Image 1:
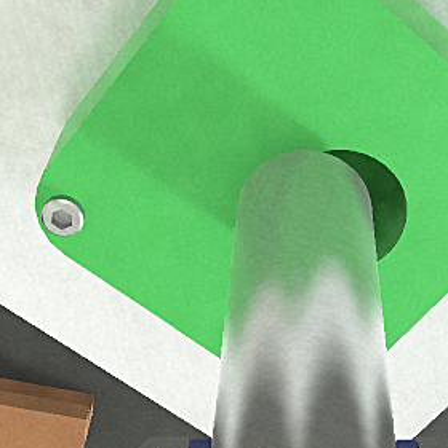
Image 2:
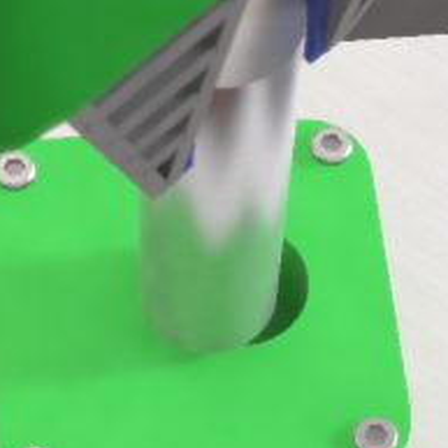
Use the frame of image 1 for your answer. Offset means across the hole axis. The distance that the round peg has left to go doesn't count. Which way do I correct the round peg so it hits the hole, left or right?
right
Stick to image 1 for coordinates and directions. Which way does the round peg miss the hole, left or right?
left
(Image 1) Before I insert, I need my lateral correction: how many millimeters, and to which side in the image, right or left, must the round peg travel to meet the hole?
5 mm, right
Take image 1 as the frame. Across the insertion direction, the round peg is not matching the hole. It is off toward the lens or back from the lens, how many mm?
Toward the lens, 1 mm.
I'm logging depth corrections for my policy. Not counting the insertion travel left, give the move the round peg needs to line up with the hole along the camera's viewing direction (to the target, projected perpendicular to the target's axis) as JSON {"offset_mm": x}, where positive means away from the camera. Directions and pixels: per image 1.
{"offset_mm": 1}
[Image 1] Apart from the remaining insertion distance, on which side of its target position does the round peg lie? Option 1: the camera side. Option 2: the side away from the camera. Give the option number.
1
